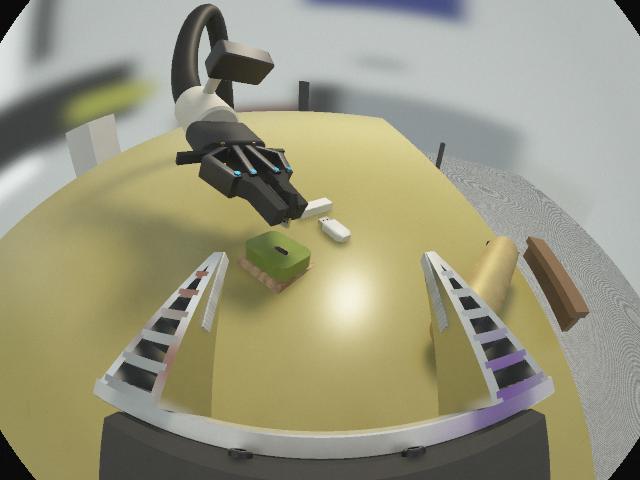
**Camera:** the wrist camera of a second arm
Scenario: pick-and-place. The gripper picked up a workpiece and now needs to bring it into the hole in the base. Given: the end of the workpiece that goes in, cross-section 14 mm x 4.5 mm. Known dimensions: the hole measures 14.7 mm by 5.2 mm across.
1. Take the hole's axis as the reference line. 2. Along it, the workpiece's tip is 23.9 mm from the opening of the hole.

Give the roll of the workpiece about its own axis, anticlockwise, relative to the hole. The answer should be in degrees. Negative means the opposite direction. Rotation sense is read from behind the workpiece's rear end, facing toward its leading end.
0
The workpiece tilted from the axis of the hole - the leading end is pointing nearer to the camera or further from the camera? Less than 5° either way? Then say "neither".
Nearer
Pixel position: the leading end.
[282, 225]
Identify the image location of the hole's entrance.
[281, 250]
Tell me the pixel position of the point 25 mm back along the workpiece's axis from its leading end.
[289, 193]
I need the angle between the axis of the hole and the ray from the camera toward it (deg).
56°
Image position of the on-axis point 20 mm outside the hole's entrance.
[282, 229]
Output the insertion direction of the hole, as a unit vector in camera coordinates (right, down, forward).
[-0.14, 0.86, 0.49]
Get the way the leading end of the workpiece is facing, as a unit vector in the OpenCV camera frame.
[-0.25, 0.91, 0.33]
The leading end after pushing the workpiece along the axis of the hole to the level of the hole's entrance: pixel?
[280, 250]
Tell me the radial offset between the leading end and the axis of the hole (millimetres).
0.9 mm
